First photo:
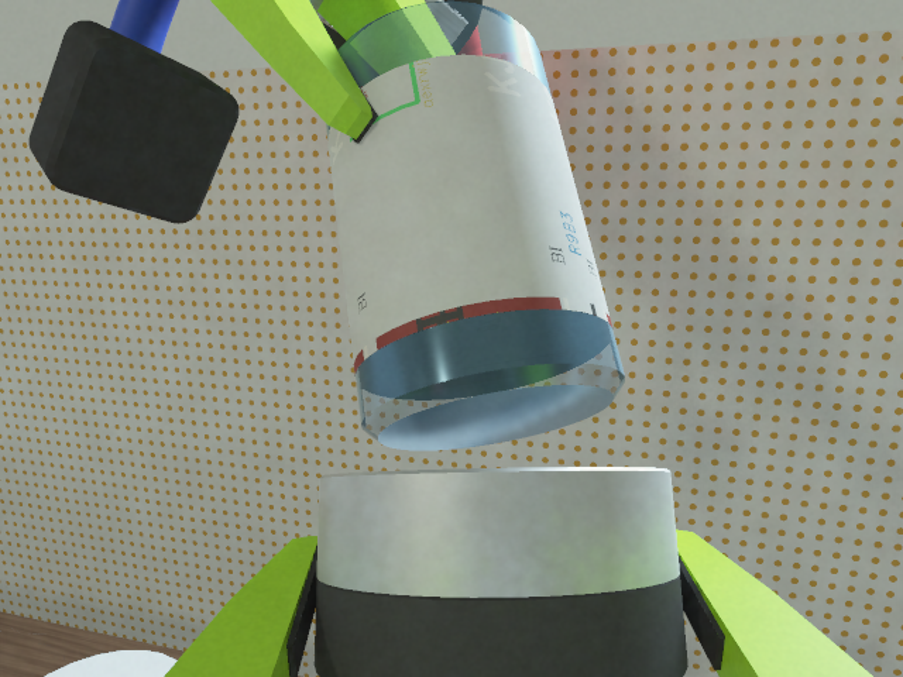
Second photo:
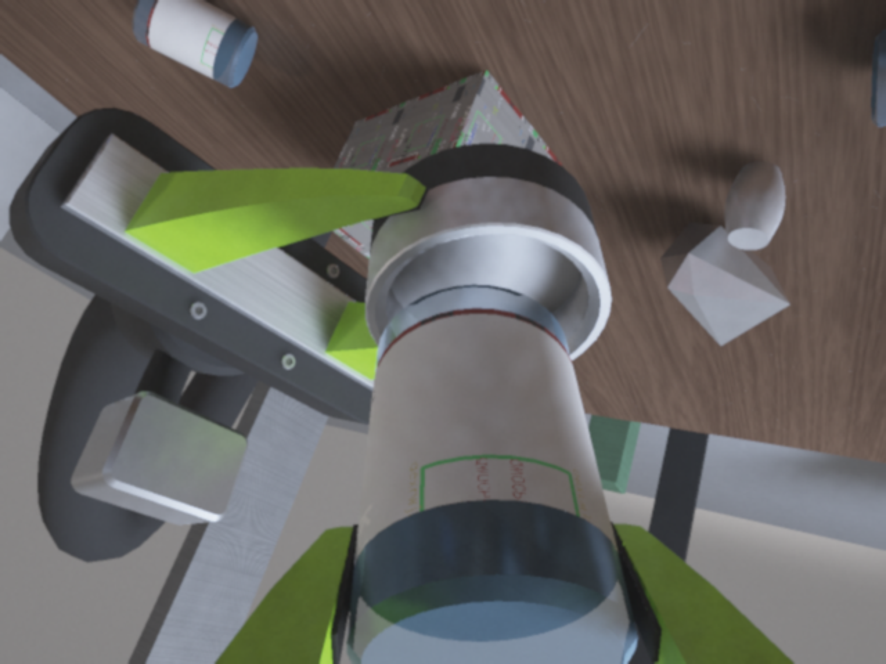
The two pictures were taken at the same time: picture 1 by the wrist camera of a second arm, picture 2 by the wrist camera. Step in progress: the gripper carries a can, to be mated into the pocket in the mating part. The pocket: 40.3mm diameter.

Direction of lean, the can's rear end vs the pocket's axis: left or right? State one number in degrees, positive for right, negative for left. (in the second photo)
1

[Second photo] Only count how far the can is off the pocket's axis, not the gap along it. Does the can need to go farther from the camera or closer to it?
Closer to the camera, by 3.0 mm.

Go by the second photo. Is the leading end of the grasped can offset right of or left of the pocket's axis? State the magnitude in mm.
left, 3.5 mm

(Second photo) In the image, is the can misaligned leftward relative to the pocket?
Yes

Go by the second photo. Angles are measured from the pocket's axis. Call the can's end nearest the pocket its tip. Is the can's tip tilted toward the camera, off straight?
No.

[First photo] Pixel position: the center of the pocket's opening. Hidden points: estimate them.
(492, 473)

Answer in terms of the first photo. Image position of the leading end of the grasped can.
(495, 422)

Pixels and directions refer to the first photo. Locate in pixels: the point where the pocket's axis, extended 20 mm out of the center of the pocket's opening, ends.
(488, 336)

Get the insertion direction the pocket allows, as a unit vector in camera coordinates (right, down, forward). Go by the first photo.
[0.02, 0.97, -0.23]

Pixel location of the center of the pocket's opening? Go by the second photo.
(487, 317)

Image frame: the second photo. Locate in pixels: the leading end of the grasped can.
(471, 355)

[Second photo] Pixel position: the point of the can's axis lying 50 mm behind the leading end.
(487, 600)

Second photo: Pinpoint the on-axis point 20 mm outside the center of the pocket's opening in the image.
(493, 402)

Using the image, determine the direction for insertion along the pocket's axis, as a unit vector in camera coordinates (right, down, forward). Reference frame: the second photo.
[-0.01, -0.77, 0.64]

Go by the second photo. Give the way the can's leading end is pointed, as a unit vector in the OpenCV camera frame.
[-0.01, -0.63, 0.77]

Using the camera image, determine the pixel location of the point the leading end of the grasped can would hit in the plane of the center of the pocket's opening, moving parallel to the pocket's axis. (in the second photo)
(470, 328)

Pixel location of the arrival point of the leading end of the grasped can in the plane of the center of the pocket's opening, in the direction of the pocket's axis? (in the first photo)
(497, 472)

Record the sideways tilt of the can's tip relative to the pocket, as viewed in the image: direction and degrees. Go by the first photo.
Right, 9°

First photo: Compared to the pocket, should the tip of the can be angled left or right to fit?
Left.
